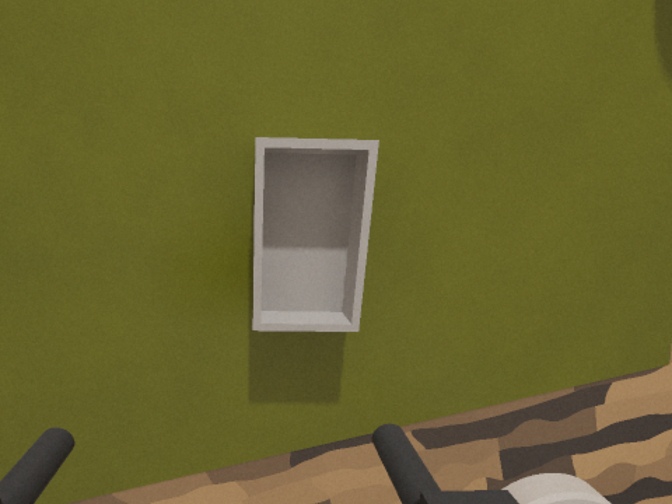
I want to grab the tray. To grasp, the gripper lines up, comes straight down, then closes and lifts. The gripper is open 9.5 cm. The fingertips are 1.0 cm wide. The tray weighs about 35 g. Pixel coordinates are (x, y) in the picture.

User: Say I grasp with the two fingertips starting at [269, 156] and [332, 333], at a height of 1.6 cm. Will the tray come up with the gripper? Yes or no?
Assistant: No
